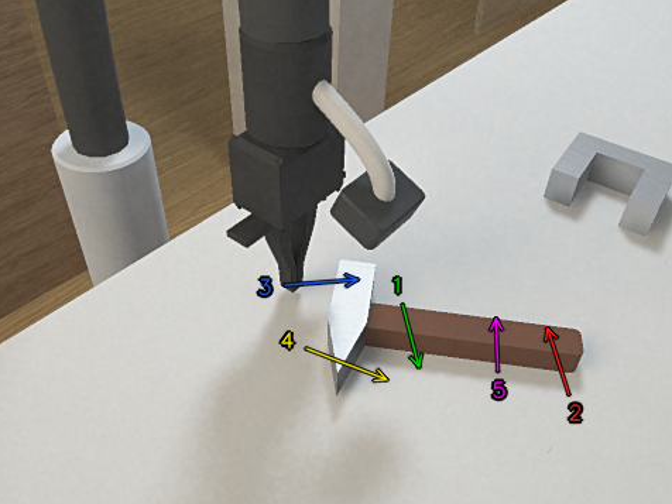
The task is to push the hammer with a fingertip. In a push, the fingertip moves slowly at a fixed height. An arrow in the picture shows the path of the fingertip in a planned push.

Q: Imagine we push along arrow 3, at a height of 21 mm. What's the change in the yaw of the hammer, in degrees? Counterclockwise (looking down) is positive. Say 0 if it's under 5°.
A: -24
